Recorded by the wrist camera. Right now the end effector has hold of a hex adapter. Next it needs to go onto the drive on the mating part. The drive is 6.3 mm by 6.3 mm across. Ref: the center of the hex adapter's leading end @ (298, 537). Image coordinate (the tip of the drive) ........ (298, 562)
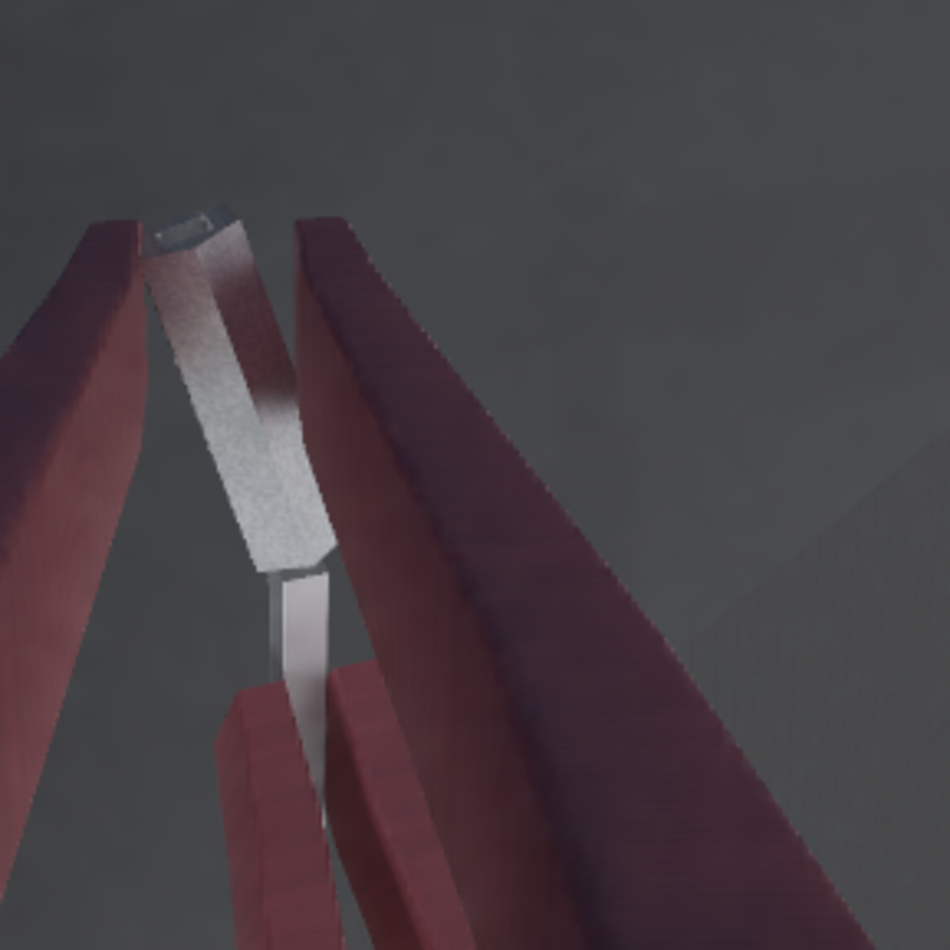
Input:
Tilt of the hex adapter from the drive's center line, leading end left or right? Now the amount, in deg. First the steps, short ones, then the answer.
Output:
Leading end at (298, 537)
30 mm back along its center line: (222, 333)
If it were straight, that would be at (299, 326)
The difference has a component of 77.4 px left
At about 8.05 px/mm, that's 77.4 / 8.05 = 9.6 mm
Its rear end leans asin(9.6 / 30) = 19° that way, so its leading end points right
Answer: Right, 19°
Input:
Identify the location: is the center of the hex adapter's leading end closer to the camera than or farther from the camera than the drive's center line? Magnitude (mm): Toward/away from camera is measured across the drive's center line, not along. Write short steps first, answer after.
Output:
Leading end at (298, 537), drive at (298, 562)
Gap along the axis ≈ 4.9 mm
Pushed straight on, it lands at (298, 569)
Its miss has a component of 7.0 px closer to the camera
Scale that way ≈ 4.85 px/mm
Offset = 7.0 / 4.85 = 1.4 mm
Answer: Closer, 1.4 mm
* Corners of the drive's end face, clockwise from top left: (267, 552), (312, 544), (329, 572), (283, 582)
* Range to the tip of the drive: 17.7 cm
